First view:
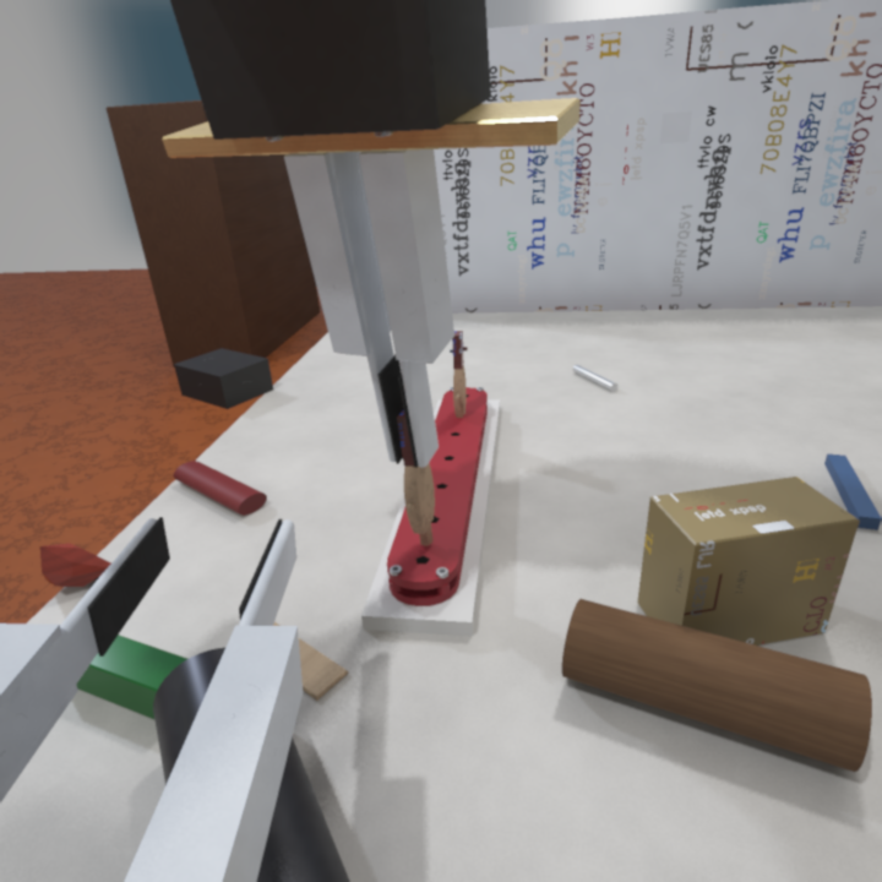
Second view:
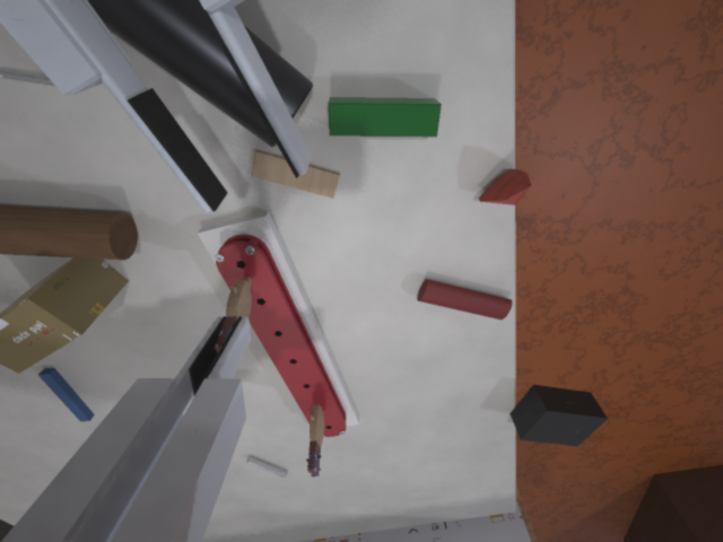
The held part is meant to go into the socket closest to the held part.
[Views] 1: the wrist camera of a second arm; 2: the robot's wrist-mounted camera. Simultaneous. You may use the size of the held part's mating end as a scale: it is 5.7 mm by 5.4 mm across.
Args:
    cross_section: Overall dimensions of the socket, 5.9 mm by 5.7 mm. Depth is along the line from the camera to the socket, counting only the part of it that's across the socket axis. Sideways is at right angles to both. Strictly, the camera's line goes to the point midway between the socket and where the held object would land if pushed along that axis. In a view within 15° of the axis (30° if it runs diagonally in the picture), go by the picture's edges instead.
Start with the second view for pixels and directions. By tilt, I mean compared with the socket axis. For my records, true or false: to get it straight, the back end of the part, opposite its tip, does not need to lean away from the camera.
False

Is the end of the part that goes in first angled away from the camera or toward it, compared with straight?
away

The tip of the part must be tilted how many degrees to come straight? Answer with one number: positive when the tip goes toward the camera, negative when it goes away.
+2°

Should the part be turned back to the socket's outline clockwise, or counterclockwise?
counterclockwise

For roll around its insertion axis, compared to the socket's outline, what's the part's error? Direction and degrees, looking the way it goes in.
Clockwise 10°

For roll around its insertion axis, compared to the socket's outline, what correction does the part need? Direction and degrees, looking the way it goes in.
Counterclockwise 10°

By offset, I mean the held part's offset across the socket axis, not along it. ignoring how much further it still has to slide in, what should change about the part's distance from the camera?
make it closer

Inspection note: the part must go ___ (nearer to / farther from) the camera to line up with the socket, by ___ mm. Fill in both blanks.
Nearer to, 7.7 mm

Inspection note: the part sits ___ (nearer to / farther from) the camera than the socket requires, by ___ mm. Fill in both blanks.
Farther from, 7.7 mm

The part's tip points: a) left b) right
a

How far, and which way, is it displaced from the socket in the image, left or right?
7.0 mm right

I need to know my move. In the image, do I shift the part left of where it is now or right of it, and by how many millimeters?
Left of it, 7.0 mm

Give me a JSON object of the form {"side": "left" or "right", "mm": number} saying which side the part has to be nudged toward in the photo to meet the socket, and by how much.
{"side": "left", "mm": 7.0}
